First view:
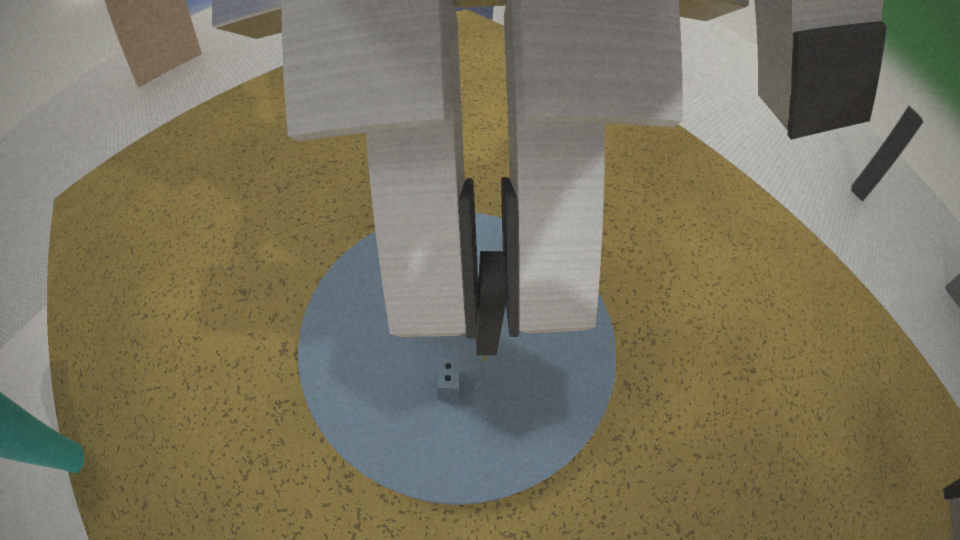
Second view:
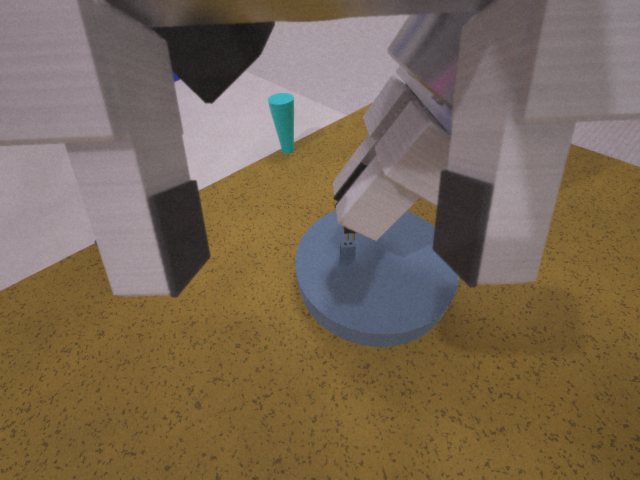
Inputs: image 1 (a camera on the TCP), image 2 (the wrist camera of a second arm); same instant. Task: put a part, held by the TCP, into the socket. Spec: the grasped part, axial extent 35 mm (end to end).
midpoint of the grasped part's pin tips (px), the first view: [484, 352]
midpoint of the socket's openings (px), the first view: [448, 371]
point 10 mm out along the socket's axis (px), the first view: [447, 358]
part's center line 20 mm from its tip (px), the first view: [488, 313]
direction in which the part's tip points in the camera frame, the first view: [-0.04, 0.57, 0.82]
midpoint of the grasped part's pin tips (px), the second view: [350, 240]
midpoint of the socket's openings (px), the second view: [348, 243]
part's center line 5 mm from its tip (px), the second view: [350, 234]
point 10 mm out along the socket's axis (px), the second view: [348, 233]
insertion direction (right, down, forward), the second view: [0.05, 0.65, 0.76]
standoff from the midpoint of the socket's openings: 13.6 mm
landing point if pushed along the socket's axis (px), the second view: [349, 254]
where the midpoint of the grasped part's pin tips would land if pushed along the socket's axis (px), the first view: [480, 371]
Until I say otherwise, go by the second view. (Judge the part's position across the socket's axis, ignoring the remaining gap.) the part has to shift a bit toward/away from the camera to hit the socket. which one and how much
away, 8.8 mm
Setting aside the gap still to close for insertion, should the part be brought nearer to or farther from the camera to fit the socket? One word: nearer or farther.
farther
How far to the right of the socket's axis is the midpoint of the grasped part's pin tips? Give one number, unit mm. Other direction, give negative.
1.4
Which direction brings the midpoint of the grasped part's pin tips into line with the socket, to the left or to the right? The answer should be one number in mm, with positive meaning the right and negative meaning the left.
-1.4
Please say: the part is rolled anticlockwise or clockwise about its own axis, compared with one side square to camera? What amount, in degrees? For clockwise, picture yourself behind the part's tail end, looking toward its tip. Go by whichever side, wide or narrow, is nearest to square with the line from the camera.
Unclear from this view: somewhere between 23 deg clockwise and 17 deg anticlockwise. A closer look or another angle would help.
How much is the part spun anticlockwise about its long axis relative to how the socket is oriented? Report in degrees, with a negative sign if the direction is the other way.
0
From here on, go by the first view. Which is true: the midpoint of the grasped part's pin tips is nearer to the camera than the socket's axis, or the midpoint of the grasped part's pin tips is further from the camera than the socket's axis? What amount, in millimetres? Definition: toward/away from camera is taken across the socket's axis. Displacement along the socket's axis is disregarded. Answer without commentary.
further, 0.8 mm
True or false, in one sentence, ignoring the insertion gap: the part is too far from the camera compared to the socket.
True, it is too far from the camera.
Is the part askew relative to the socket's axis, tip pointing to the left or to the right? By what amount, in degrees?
right, 2 deg
